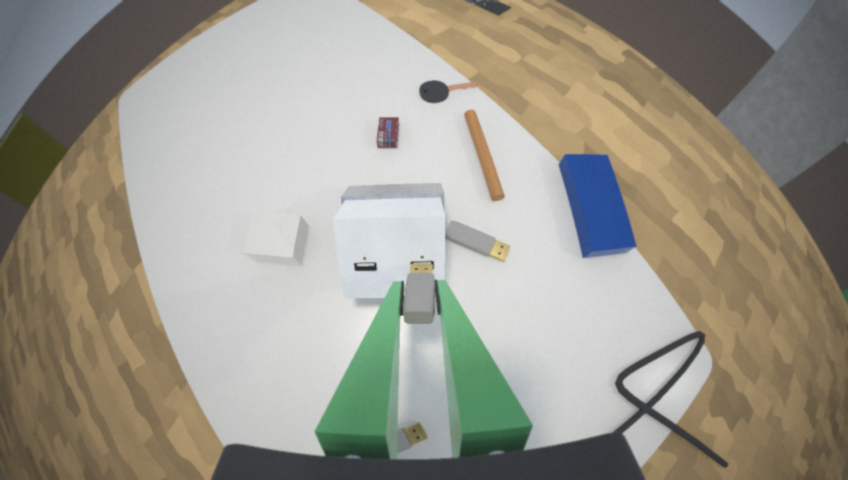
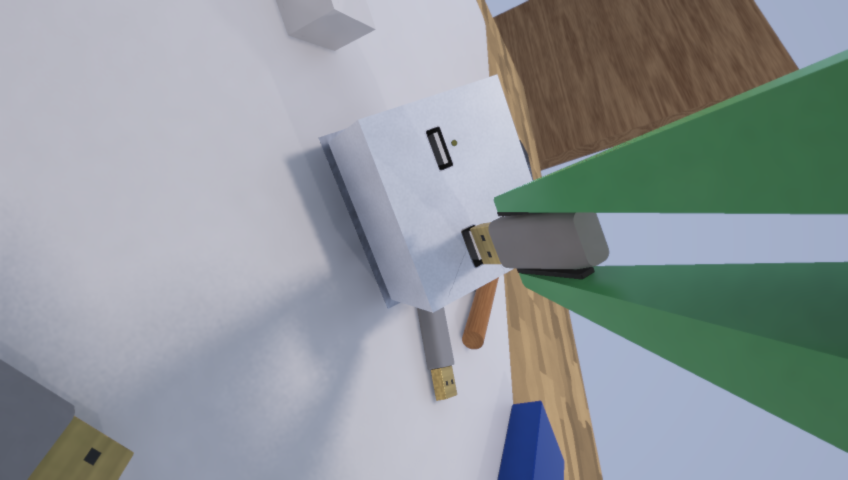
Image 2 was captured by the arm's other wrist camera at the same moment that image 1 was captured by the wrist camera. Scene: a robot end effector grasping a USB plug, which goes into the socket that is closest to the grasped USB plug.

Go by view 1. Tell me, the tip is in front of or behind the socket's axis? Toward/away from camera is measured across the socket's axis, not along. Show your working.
View 1: tip at x=421, y=267, socket at x=422, y=265
View 2: tip at x=482, y=244, socket at x=474, y=246
Let g be the gap along the axis, d the offset away from view 1's camera, and s the offset to the right in view 1
s ≈ -0.4 mm
In view 1 it looks 1.1 mm out along the axis: 0.47 g + 0.88 d = 1.1
In view 2 it looks 2.2 mm out along the axis: 0.52 g - 0.77 d + 0.37 s = 2.2
Solving: g = 3.6 mm, d = -0.6 mm
Answer: in front

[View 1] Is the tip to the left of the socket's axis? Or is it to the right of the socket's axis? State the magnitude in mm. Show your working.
Tip at x=421, y=267, socket at x=422, y=265
Gap along the axis ≈ 3.6 mm
Pushed straight in, it lands at x=421, y=264
Its miss has a component of 0.8 px to the left
Scale that way ≈ 1.79 px/mm
Offset = 0.8 / 1.79 = 0.4 mm
Answer: left, 0.4 mm

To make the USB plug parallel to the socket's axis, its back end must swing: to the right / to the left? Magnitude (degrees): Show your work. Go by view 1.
Tip at x=421, y=267
30 mm back along its center line: x=419, y=297
If it were straight, that would be at x=422, y=297
The difference has a component of 3.2 px to the left
At about 2.12 px/mm, that's 3.2 / 2.12 = 1.5 mm
Its back end leans asin(1.5 / 30) = 3° that way, so its tip points to the right
Answer: right, 3 degrees
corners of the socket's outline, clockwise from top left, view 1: x=410, y=261, x=433, y=261, x=433, y=269, x=411, y=269
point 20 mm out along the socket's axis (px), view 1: x=423, y=284
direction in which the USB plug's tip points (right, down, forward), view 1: [0.02, -0.40, 0.92]
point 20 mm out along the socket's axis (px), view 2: x=513, y=247
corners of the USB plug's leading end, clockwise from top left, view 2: x=469, y=228, x=481, y=223, x=494, y=259, x=483, y=264
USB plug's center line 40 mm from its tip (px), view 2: x=573, y=237
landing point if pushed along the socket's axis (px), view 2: x=476, y=244
